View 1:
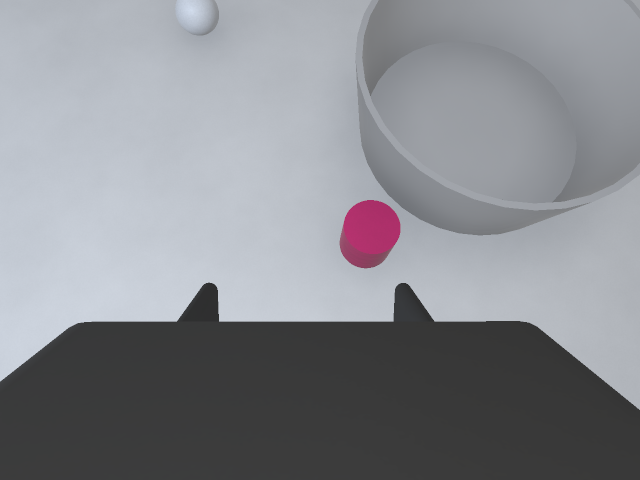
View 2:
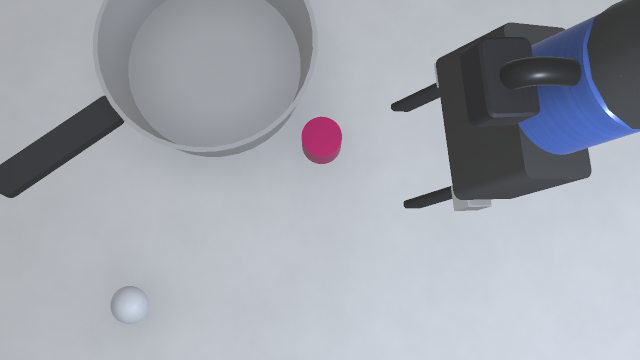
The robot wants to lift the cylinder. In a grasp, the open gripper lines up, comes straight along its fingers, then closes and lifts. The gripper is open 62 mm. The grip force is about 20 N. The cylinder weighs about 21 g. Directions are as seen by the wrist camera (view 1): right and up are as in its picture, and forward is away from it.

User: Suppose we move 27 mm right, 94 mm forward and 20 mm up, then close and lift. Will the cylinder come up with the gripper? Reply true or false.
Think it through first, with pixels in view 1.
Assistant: Open fingertips: (303, 244) and (413, 244)
Their height above the table: 19 mm
Way in: clear.
The fingers overlap it by 15 mm from their tips.
Width at the pads: 30 mm
Once gripped, the pads press on it about 10° from head-on.
Weight: about 21 g
Center of mass: (368, 235)
The pads can hold that.
Answer: true
